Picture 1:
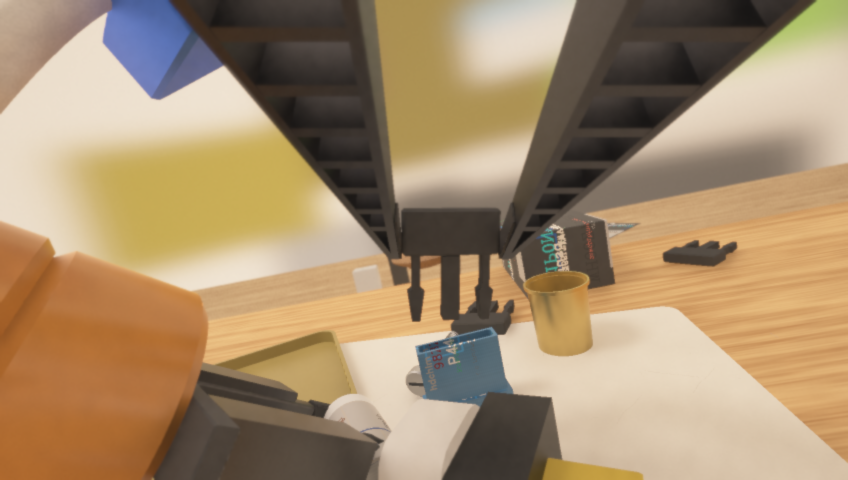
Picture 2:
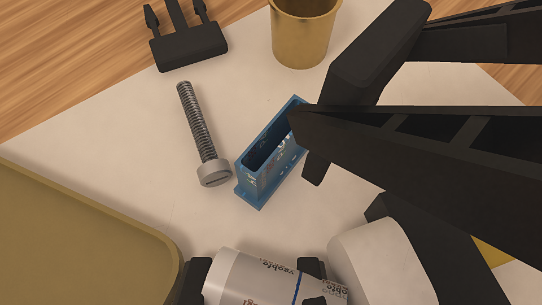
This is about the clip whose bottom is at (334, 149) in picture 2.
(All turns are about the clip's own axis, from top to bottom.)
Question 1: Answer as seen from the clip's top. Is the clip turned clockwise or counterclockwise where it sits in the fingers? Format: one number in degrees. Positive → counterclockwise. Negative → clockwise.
6

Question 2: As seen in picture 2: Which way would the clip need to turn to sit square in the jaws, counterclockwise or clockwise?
clockwise
